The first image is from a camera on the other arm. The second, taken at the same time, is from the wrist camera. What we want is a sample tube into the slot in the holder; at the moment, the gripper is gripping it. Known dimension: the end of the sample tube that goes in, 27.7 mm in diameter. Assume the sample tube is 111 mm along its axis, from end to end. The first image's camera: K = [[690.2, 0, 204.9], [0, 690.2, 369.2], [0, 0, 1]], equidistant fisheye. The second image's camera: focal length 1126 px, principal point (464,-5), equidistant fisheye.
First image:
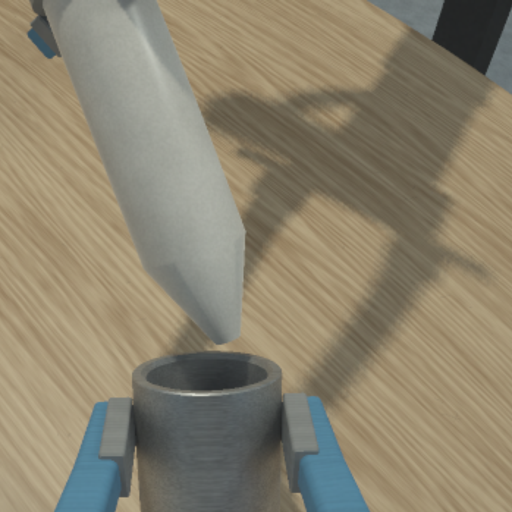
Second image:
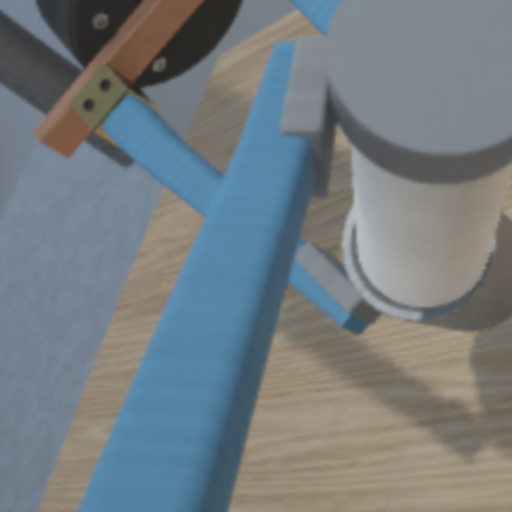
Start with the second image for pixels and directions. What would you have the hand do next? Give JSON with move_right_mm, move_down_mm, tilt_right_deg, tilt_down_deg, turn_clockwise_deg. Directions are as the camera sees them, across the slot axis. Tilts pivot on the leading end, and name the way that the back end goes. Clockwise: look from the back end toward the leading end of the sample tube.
{"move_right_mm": -2.0, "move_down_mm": -9.3, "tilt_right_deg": -15, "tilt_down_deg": 12, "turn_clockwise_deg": 0}
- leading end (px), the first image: (228,339)
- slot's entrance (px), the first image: (206,370)
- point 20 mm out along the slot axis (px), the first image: (204,291)
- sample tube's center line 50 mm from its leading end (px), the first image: (159,158)
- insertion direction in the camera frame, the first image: [0.02, 0.96, 0.29]
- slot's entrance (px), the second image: (417,242)
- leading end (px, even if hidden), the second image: (419,279)
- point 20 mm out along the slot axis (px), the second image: (396,231)
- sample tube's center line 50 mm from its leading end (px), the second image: (427,201)
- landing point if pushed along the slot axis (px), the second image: (425,281)
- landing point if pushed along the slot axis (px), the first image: (228,361)
